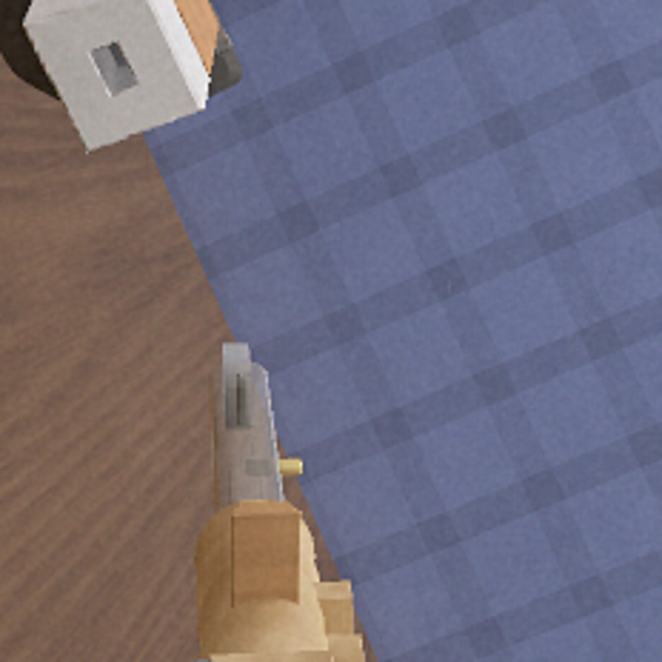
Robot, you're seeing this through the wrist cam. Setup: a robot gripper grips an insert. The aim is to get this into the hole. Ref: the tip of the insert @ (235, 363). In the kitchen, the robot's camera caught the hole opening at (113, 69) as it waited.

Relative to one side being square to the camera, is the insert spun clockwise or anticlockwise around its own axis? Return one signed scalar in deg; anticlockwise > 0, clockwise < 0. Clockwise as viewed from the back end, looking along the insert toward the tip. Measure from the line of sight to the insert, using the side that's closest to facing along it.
-5.1
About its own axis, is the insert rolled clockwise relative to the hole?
yes
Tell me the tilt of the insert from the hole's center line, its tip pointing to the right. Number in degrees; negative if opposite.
-4.6
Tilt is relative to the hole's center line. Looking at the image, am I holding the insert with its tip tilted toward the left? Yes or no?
Yes
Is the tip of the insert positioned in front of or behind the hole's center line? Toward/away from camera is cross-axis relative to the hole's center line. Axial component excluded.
behind
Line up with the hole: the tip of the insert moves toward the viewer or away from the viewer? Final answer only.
toward
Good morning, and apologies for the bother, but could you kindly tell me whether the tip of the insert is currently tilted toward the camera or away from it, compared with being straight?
Away
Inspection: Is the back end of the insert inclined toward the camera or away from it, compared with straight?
The back end is inclined 6.9° toward the camera.
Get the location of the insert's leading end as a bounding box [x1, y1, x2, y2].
[222, 342, 248, 383]
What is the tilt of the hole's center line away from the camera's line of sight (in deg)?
24.4°
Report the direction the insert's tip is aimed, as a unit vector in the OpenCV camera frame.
[-0.08, -0.31, 0.95]
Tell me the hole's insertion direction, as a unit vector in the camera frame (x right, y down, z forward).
[0.02, -0.41, 0.91]
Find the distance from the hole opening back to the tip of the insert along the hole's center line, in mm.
1.7 mm
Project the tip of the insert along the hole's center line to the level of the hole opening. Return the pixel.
(236, 354)
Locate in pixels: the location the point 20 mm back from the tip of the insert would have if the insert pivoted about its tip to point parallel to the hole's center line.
(223, 478)
